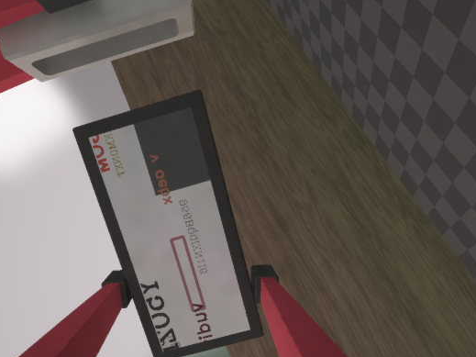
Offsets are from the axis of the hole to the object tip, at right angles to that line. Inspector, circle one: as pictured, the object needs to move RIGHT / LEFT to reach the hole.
Left

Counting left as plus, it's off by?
-4.0 mm

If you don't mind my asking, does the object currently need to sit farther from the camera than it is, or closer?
closer
